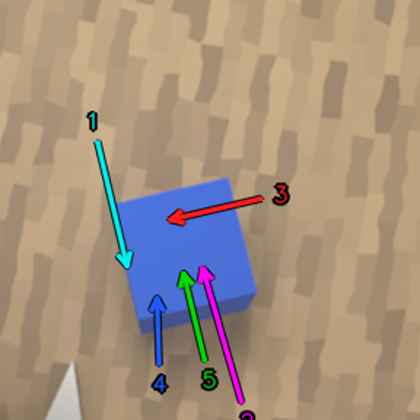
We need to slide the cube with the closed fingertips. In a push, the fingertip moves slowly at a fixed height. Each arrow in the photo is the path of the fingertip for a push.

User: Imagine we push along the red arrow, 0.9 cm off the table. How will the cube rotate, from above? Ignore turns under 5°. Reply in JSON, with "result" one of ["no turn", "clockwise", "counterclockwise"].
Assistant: {"result": "counterclockwise"}
